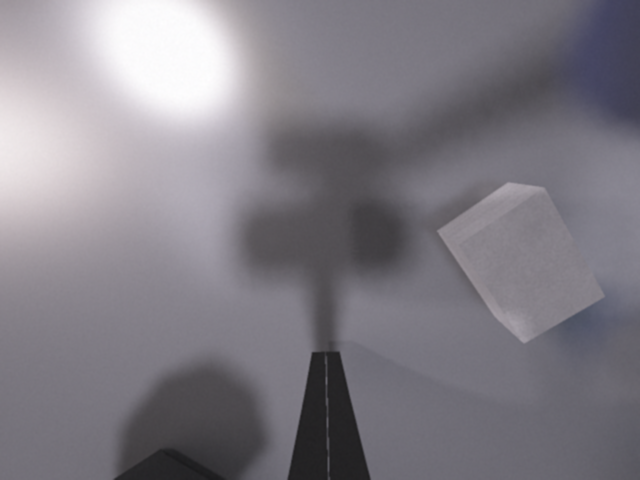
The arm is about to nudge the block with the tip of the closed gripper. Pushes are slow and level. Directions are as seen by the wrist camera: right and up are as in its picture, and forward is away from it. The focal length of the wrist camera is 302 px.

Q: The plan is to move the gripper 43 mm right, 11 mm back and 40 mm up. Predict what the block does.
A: It slides, and turns clockwise by about 40° (seen from above).
